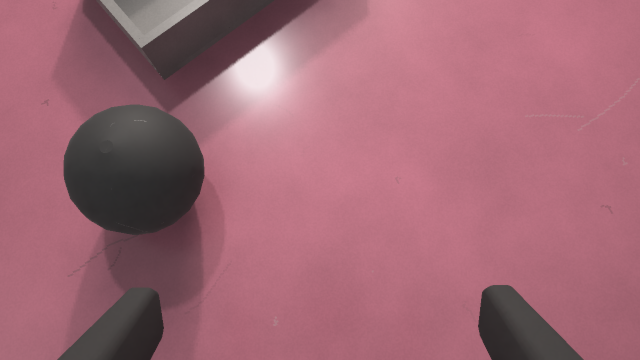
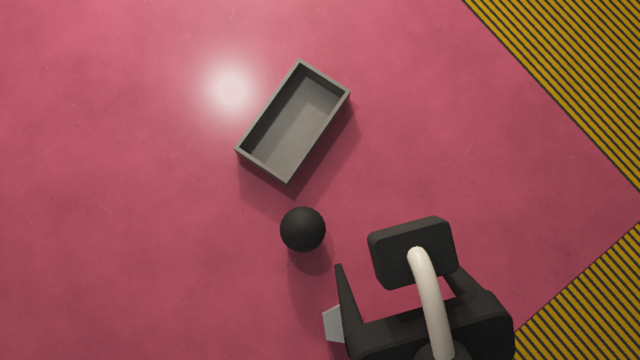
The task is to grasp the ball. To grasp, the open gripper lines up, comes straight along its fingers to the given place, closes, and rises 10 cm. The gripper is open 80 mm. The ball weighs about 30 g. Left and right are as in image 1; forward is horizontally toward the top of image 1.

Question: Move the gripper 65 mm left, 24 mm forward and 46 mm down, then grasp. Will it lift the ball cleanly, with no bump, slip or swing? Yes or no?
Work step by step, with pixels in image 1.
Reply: Open fingertips: (39, 243) and (253, 241)
Their height above the table: 10 mm
Way in: clear.
The fingers overlap it by 9 mm from their tips.
They only catch its edge, so the first finger pushes it aside.
Answer: No
